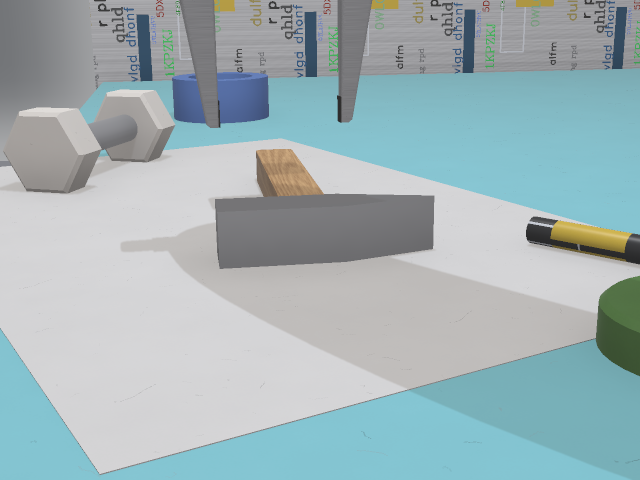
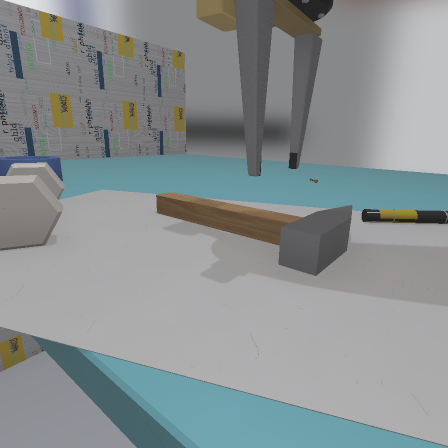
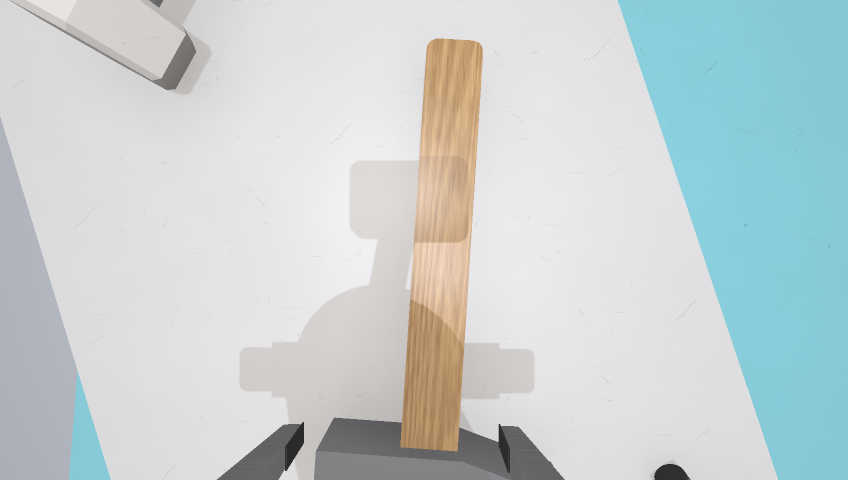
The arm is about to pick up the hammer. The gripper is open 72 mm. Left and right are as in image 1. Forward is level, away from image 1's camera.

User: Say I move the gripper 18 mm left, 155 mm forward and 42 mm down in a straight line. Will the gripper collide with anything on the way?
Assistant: No
